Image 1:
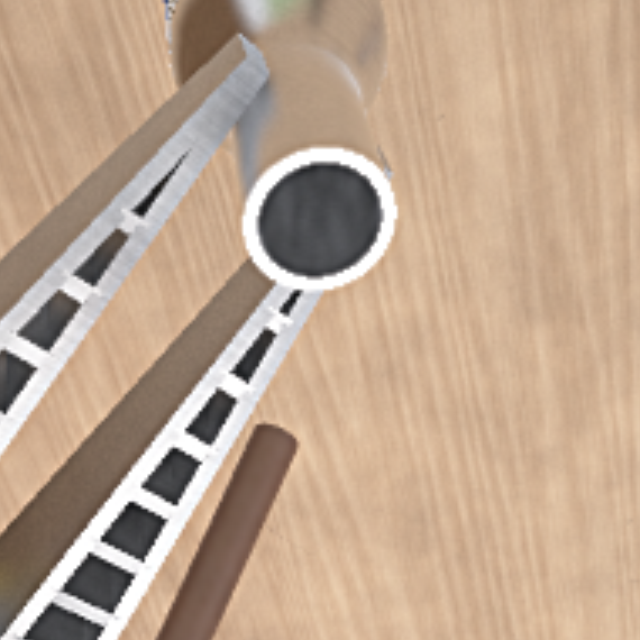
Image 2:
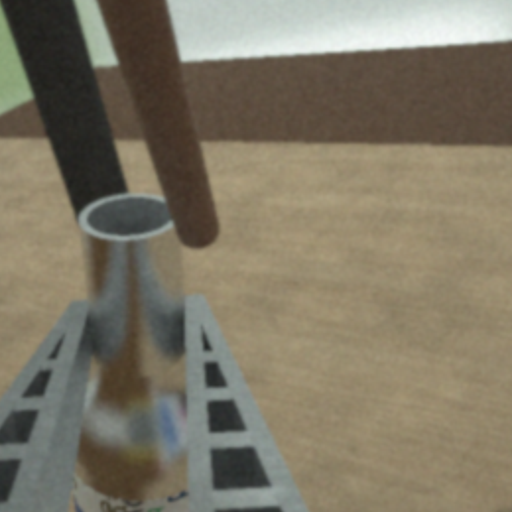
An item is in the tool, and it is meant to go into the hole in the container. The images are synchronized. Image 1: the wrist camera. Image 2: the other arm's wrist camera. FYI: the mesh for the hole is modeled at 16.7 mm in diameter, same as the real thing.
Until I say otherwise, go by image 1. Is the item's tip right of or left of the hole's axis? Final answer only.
left

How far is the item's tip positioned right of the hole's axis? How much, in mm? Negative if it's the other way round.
-11.2

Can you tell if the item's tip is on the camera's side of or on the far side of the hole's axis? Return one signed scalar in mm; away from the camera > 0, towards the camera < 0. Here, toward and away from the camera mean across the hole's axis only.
25.8

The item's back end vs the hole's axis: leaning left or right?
left

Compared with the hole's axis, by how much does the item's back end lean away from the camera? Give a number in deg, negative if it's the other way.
17

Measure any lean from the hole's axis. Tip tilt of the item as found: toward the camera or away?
As found, the tip is tilted 17° toward the camera.
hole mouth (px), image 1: (319, 222)
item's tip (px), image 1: (275, 438)
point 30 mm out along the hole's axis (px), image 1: (351, 357)
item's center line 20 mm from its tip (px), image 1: (221, 558)
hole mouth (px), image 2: (130, 215)
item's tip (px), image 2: (198, 229)
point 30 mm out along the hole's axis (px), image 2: (119, 63)
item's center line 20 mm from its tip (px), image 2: (177, 158)
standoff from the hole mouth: 9.6 mm
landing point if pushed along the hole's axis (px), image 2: (199, 281)
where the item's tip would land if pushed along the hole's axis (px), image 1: (269, 396)
